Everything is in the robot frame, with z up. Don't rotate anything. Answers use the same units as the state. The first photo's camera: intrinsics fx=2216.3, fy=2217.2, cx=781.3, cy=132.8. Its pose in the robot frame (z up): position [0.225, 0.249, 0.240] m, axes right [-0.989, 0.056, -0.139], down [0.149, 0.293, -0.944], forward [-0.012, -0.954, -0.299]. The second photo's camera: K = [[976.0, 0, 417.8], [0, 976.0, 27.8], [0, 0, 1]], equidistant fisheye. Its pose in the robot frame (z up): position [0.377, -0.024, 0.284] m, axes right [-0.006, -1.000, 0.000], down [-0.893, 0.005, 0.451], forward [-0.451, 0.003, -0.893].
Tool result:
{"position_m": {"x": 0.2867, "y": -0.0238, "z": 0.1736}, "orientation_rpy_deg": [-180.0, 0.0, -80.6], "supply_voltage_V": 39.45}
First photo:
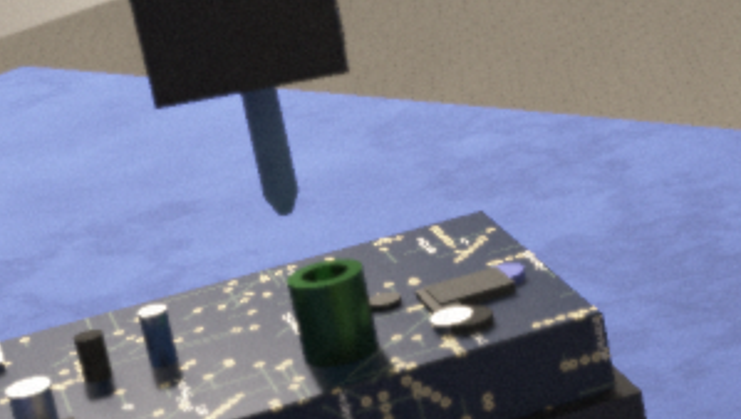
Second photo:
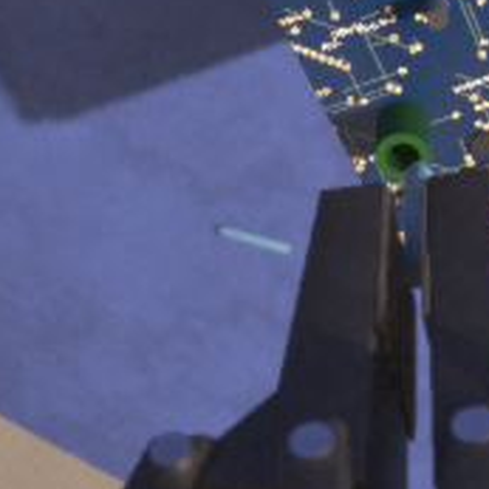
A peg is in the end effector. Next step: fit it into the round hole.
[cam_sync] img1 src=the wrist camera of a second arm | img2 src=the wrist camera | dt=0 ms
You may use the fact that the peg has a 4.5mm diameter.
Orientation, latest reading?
[-180.0, 0.0, -80.6]
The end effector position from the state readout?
{"x": 0.2867, "y": -0.0238, "z": 0.1736}
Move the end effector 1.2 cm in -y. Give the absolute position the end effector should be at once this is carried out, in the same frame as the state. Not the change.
{"x": 0.2867, "y": -0.0358, "z": 0.1736}
